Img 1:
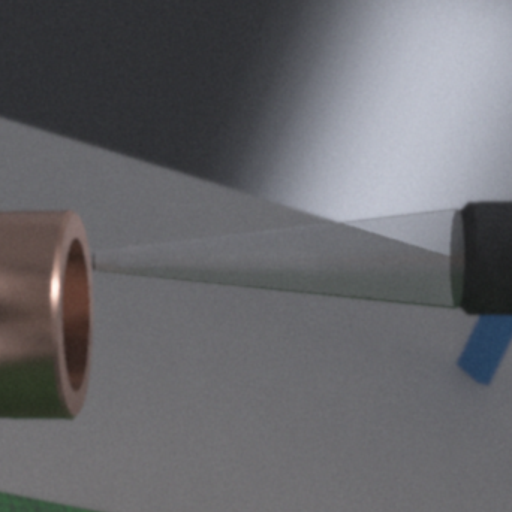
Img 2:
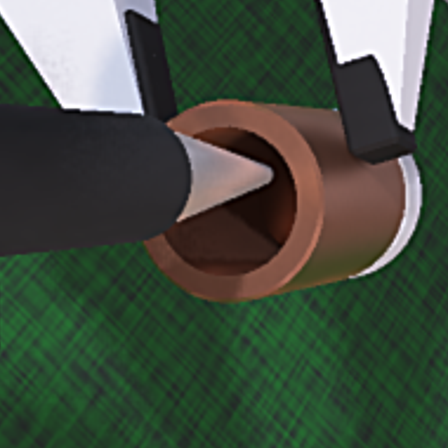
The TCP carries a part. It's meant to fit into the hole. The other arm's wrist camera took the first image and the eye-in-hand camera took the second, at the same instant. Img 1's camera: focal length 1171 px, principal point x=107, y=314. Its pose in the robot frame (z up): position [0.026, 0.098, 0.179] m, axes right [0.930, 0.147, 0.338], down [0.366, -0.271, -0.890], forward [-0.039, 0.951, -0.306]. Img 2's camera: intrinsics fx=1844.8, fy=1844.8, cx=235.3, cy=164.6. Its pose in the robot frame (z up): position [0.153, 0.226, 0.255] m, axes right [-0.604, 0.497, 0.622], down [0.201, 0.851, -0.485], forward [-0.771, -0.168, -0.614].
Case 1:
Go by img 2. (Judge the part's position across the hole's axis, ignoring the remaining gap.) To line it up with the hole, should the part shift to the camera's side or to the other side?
the other side

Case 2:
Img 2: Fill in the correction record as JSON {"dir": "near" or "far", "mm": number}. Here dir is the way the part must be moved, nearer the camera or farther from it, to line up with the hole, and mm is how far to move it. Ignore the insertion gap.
{"dir": "far", "mm": 4.4}

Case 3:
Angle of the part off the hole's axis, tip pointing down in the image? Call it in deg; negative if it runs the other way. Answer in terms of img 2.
0

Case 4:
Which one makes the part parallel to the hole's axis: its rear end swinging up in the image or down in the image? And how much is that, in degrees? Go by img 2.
0°

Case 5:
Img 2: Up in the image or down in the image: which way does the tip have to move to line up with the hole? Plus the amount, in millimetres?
2.4 mm down

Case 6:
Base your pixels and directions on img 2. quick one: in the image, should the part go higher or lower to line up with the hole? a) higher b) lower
b
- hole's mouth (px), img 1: x=76, y=314
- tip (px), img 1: x=93, y=261
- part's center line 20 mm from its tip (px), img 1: x=318, y=259
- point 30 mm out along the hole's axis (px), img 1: x=413, y=314
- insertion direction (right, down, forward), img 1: [-0.99, 0.00, 0.15]
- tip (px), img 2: x=263, y=174
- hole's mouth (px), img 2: x=225, y=201
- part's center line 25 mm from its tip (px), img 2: x=167, y=176
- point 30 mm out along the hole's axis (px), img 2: x=101, y=209
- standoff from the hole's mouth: 1.8 mm
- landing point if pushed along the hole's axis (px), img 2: x=269, y=174
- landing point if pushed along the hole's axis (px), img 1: x=74, y=261
